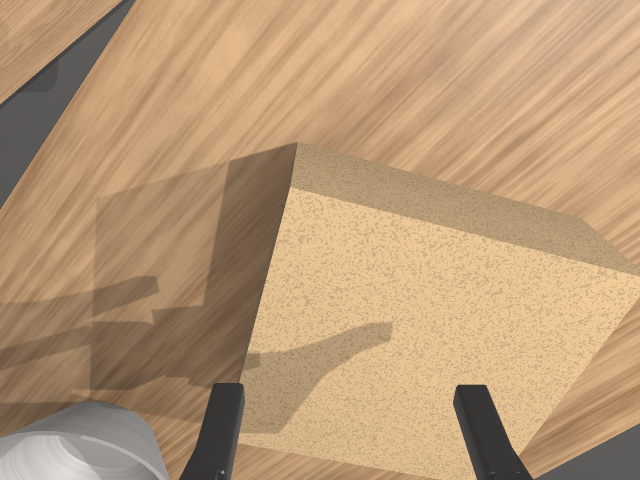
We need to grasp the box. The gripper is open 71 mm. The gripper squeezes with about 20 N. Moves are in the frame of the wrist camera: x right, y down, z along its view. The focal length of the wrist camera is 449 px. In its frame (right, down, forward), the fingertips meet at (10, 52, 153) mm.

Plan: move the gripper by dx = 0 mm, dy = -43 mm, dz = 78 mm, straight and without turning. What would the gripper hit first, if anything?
The box

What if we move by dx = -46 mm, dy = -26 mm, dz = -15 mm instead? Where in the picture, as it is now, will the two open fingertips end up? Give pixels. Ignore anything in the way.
(85, 326) and (317, 327)

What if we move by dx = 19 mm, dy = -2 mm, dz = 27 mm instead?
(303, 365) and (481, 366)

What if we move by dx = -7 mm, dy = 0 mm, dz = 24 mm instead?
(236, 371) and (416, 373)

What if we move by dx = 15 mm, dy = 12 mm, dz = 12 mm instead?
(290, 413) and (484, 415)
